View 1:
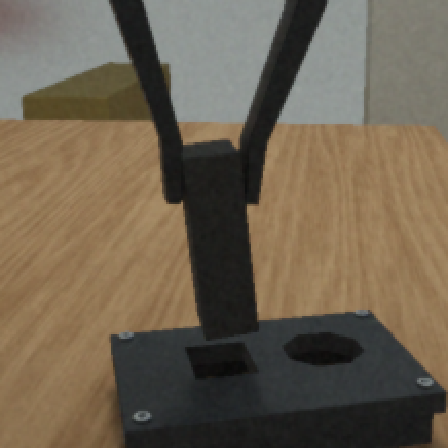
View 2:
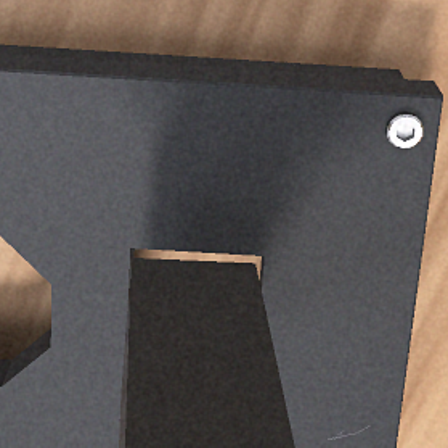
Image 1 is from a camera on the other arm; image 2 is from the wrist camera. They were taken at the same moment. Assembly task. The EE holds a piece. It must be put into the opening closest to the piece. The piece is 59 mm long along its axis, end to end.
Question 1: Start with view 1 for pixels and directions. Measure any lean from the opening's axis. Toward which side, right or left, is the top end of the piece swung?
left
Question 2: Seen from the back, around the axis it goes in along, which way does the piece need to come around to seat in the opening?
Counterclockwise
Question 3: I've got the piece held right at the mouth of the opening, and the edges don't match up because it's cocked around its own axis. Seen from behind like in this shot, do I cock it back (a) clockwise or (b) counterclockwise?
b
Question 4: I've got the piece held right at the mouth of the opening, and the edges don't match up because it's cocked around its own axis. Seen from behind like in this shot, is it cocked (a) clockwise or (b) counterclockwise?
a
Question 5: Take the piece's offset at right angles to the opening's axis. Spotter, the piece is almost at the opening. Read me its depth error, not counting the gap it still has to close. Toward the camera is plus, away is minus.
+10.3 mm
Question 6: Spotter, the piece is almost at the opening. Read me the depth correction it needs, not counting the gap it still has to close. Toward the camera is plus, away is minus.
-10.3 mm
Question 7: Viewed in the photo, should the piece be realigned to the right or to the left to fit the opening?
Left
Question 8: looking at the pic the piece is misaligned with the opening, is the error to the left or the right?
to the right
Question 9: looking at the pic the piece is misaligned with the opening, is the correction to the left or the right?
to the left
